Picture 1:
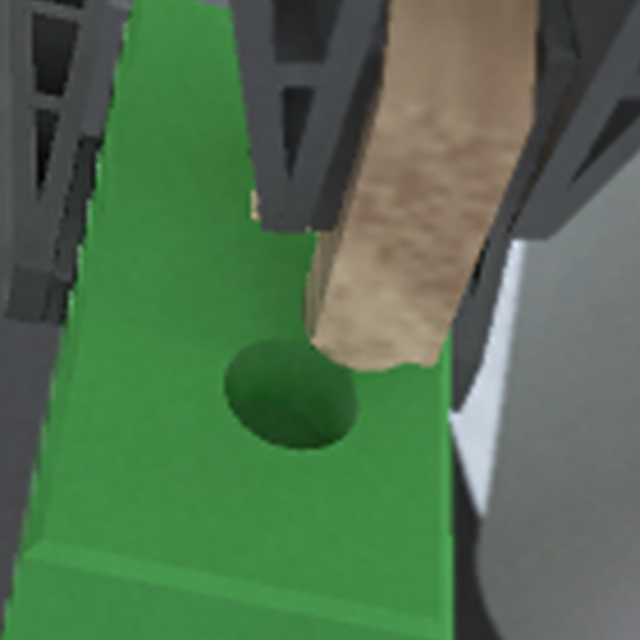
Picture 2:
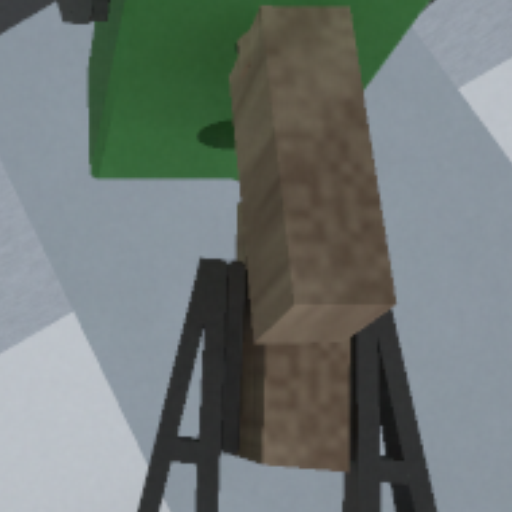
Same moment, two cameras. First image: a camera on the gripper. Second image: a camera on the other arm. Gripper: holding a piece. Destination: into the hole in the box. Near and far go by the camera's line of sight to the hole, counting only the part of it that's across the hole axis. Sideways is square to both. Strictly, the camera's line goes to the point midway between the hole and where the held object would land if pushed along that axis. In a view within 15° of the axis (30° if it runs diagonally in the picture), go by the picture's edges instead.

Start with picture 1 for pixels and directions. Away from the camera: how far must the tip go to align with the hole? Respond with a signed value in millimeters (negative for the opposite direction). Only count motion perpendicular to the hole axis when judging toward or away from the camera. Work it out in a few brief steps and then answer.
Picture 1: tip at (363, 318), hole at (291, 393)
Picture 2: tip at (291, 127), hole at (238, 134)
Let g be the gap along the axis, d the offset away from picture 1's camera, and s the offset to the right in picture 1
s ≈ 2.7 mm
In picture 1 it looks 7.1 mm out along the axis: 0.64 g + 0.77 d - 0.01 s = 7.1
In picture 2 it looks -0.3 mm out along the axis: 0.93 g - 0.32 d + 0.17 s = -0.3
Solving: g = 1.8 mm, d = 7.7 mm
Answer: -7.7
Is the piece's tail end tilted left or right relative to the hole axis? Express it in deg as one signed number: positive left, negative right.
3
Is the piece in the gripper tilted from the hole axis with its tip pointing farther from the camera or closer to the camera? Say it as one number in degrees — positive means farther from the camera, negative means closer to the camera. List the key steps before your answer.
If it were straight, the piece would be seen about 43° from end-on
It's seen about 33° from end-on
Its tail end leans 43 - 33 = 10° closer to the camera, so its tip points farther from the camera
Answer: 10
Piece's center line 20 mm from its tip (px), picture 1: (416, 156)
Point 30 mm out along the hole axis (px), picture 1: (415, 90)
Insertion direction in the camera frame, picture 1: [-0.20, 0.68, 0.71]
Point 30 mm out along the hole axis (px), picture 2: (264, 404)
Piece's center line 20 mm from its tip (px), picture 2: (287, 313)
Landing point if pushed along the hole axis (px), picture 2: (290, 112)
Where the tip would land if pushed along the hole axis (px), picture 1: (356, 333)
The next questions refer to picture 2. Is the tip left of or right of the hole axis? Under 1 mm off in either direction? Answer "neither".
Right
